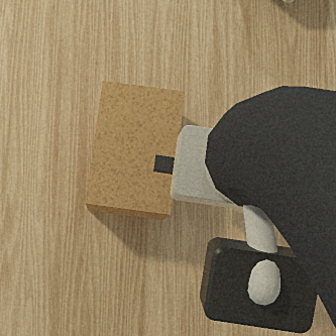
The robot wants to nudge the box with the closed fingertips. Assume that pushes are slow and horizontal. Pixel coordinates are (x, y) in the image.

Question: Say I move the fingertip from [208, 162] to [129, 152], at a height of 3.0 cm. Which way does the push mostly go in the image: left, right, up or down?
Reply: left

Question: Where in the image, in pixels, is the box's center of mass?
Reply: [134, 153]

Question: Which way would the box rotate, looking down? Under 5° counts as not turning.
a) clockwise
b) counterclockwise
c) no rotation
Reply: c
